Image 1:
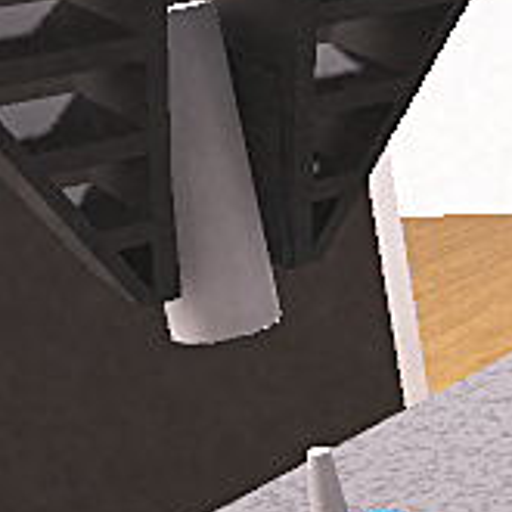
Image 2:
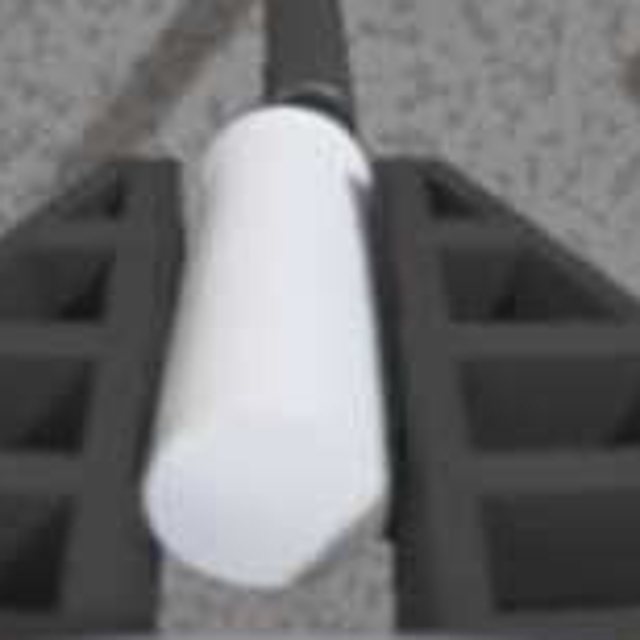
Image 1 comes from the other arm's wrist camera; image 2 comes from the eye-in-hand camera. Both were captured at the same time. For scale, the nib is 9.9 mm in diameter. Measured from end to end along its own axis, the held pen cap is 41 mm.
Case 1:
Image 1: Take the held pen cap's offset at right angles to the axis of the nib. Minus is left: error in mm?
-9 mm
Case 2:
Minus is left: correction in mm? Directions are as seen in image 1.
9 mm
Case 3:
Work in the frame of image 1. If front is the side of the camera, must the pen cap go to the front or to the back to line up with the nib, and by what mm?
To the front, 10 mm.
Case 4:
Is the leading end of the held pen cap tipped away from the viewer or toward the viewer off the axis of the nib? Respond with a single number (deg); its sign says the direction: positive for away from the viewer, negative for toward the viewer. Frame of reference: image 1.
1
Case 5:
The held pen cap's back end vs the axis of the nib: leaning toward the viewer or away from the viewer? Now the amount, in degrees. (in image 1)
Toward, 1 degree
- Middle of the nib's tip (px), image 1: x=318, y=450
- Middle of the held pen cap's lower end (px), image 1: x=226, y=327
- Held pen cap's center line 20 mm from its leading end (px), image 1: x=193, y=176
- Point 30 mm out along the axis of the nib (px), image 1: x=277, y=217
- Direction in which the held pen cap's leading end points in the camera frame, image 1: [0.19, 0.95, 0.25]
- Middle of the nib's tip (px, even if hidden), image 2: x=315, y=223
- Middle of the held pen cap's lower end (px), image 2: x=284, y=182
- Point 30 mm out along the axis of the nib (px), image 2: x=325, y=404
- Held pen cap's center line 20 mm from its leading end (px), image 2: x=277, y=310
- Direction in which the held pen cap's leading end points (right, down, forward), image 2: [0.03, -0.49, 0.87]
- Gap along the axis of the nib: 16 mm
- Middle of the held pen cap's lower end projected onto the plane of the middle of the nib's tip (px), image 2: x=283, y=107
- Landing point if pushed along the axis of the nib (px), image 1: x=248, y=441
